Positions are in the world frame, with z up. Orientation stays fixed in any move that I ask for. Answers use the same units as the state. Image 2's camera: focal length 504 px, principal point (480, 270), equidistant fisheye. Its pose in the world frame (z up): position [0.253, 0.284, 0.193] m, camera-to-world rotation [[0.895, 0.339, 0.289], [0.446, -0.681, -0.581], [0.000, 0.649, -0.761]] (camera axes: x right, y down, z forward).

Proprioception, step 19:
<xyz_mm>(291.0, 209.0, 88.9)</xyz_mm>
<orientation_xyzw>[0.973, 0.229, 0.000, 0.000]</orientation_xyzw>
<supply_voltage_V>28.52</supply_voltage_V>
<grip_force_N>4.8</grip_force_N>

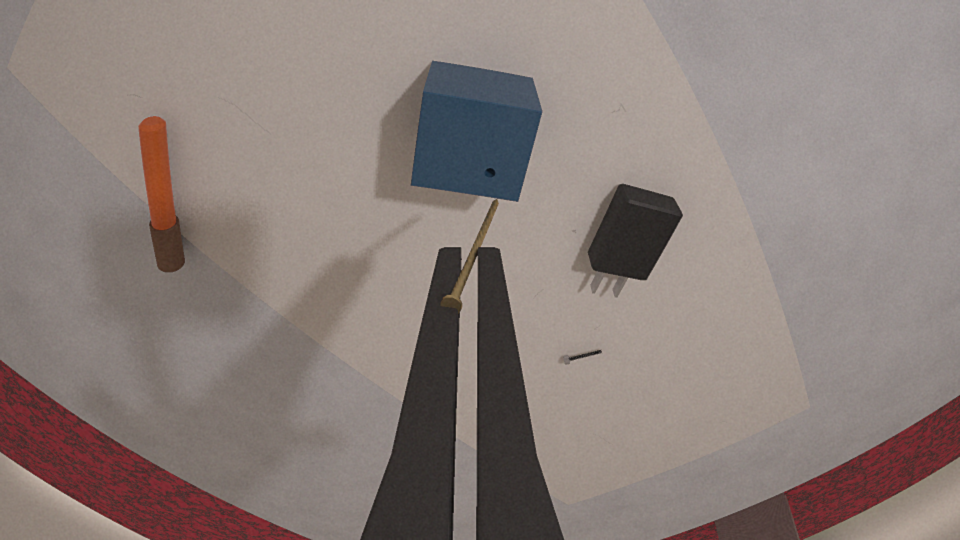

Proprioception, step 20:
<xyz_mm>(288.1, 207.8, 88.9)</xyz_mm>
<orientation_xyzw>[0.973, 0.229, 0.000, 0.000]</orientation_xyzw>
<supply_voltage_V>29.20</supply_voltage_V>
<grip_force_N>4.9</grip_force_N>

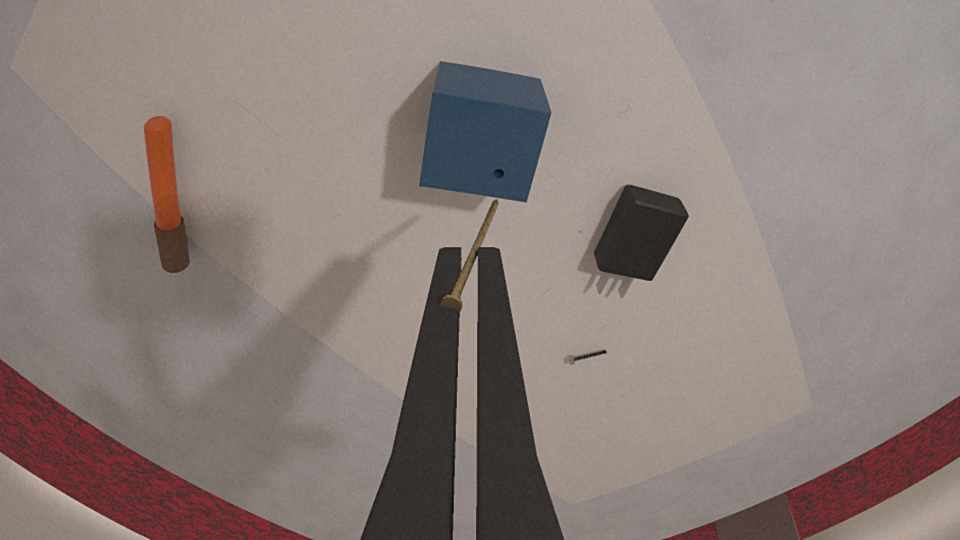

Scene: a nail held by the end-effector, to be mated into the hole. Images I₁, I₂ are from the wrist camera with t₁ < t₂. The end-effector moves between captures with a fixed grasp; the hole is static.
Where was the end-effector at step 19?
(291.0, 209.0, 88.9)
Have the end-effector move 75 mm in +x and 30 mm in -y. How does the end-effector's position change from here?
(75.0, -30.0, 0.0)
